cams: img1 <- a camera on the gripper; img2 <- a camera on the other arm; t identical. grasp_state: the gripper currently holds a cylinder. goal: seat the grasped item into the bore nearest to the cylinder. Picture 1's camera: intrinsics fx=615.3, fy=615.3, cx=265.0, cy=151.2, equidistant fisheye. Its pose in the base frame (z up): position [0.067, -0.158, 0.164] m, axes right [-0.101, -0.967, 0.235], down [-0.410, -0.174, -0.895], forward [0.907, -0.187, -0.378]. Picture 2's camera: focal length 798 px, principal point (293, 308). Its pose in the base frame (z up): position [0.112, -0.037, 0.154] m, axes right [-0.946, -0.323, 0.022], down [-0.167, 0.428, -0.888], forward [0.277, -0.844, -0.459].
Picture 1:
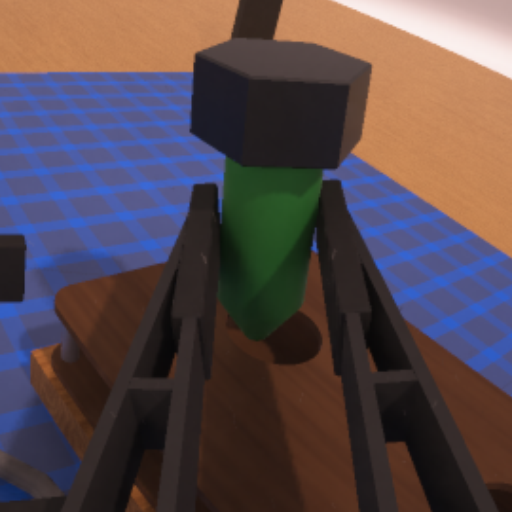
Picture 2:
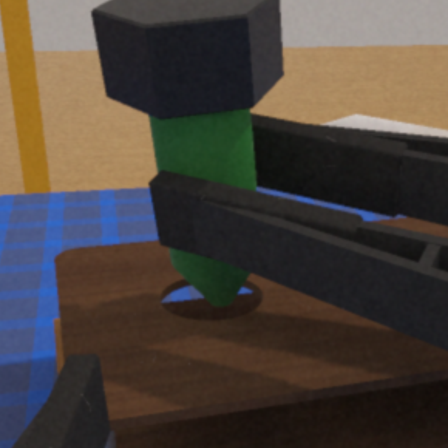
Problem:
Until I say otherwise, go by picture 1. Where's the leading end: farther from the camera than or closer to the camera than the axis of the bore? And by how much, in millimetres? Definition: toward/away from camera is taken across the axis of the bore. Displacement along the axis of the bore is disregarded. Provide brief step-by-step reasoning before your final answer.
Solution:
Picture 1: leading end at (255, 333), bore at (274, 330)
Picture 2: leading end at (221, 300), bore at (211, 296)
Let g be the gap along the axis, d the offset away from picture 1's camera, and s the offset to the right in picture 1
s ≈ -4.2 mm
In picture 1 it looks -2.0 mm out along the axis: 0.79 g + 0.62 d + 0.01 s = -2.0
In picture 2 it looks 2.3 mm across the axis (right is positive): -0.75 d + 0.67 s = 2.3
Solving: g = 2.9 mm, d = -6.8 mm
=> 6.8 mm closer
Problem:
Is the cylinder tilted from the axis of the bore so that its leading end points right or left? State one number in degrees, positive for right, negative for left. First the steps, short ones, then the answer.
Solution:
Leading end at (255, 333)
50 mm back along its center line: (276, 141)
If it were straight, that would be at (311, 147)
The difference has a component of 34.6 px left
At about 4.9 px/mm, that's 34.6 / 4.9 = 7.1 mm
Its back end leans asin(7.1 / 50) = 8° that way, so its leading end points right
=> 8
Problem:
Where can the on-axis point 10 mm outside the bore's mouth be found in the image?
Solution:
(284, 300)
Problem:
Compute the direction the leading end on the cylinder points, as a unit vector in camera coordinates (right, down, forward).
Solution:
[-0.09, 0.92, 0.38]
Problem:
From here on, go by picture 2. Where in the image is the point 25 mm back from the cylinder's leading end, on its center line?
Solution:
(210, 204)
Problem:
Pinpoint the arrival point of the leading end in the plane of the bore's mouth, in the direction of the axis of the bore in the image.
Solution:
(221, 310)
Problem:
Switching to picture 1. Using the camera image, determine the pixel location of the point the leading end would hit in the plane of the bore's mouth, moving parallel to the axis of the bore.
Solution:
(253, 341)
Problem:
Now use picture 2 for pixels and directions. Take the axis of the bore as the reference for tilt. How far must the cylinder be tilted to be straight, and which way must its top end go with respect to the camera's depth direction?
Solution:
7 degrees, top end away from the camera
